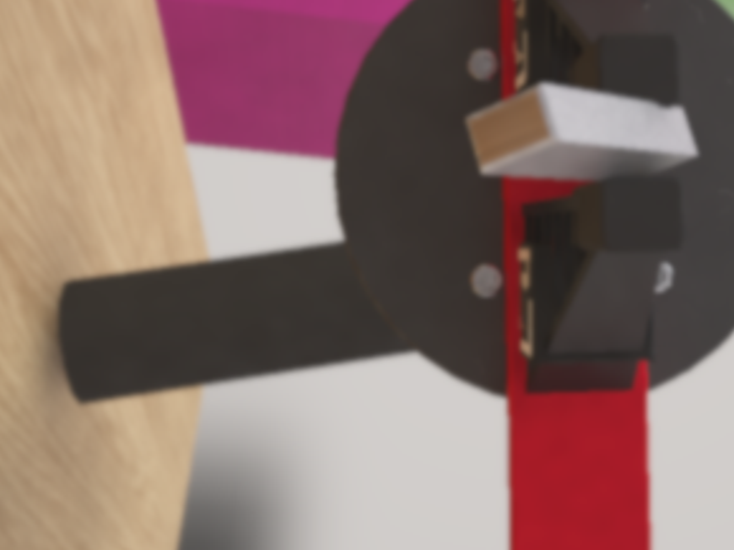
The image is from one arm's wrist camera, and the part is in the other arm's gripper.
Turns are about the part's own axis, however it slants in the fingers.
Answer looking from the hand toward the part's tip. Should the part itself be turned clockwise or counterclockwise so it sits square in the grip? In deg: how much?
18° counterclockwise

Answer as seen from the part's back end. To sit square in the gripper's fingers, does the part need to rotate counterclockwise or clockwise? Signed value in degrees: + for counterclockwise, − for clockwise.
18

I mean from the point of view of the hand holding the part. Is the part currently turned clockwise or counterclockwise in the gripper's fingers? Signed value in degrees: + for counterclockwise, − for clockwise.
-18

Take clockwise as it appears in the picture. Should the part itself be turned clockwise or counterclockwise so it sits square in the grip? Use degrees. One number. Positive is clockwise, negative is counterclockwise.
18
